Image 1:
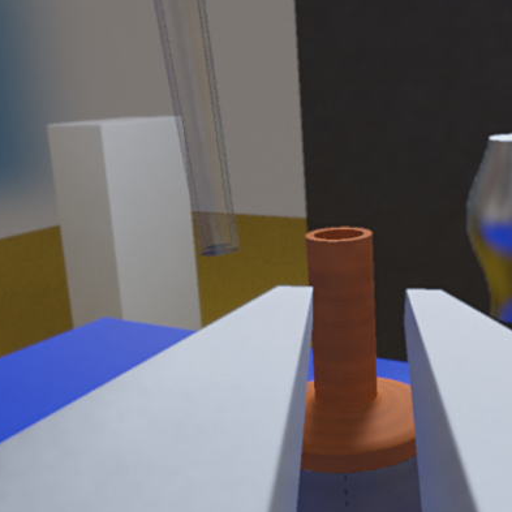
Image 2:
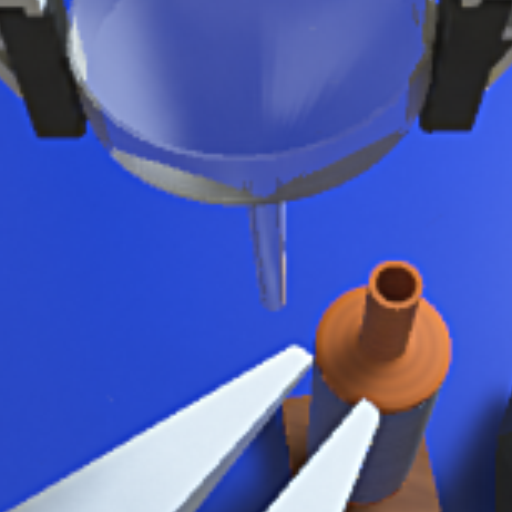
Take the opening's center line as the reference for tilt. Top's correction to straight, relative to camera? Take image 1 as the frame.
2.4° toward the camera.
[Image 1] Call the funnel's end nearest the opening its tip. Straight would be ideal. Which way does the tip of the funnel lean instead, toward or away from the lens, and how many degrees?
Toward the lens, 2.4°
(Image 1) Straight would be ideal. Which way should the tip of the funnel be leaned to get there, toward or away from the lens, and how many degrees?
Away from the lens, 2.4°
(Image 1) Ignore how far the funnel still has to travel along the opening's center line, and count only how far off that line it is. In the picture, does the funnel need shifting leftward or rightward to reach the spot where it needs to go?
It needs shifting rightward.
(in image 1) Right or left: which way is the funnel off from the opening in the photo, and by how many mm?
Left, 17.8 mm
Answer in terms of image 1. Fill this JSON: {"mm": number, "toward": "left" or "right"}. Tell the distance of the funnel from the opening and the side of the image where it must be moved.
{"mm": 17.8, "toward": "right"}
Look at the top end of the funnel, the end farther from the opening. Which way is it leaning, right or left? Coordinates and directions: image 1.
Left
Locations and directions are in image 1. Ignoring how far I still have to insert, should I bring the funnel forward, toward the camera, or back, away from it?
I should bring it back.
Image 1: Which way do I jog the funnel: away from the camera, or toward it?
away
